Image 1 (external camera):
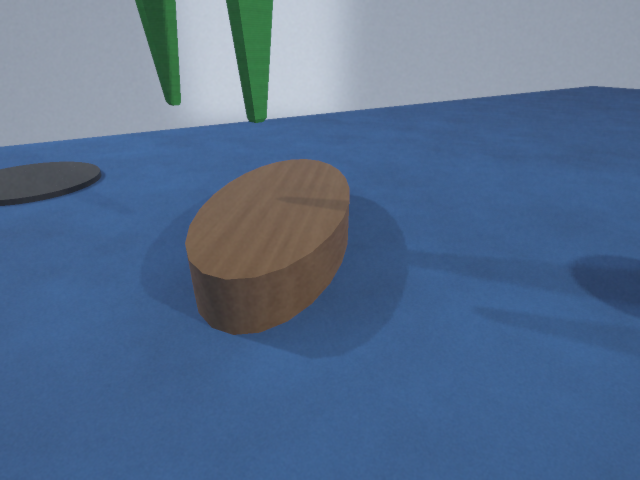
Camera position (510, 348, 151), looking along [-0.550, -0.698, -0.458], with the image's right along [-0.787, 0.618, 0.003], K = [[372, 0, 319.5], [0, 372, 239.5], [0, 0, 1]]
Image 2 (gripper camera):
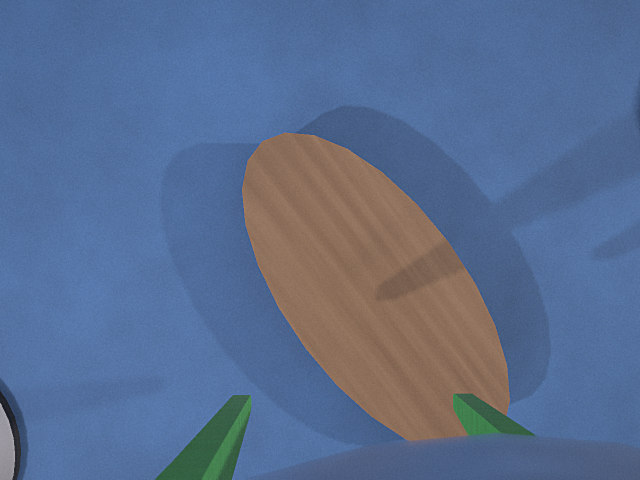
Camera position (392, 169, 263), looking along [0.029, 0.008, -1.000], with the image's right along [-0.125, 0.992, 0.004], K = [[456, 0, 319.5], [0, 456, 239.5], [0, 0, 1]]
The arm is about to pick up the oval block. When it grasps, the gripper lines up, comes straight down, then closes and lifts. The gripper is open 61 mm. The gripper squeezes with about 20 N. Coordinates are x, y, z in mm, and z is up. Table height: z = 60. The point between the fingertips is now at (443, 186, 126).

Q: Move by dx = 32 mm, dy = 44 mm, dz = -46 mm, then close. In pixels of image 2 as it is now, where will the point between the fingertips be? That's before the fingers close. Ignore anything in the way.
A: (440, 448)

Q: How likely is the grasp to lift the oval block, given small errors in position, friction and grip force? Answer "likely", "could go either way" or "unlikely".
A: unlikely

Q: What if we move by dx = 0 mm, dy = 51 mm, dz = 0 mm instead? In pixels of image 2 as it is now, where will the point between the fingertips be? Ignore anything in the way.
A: (518, 421)

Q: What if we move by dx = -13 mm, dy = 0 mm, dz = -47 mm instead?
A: (347, 324)
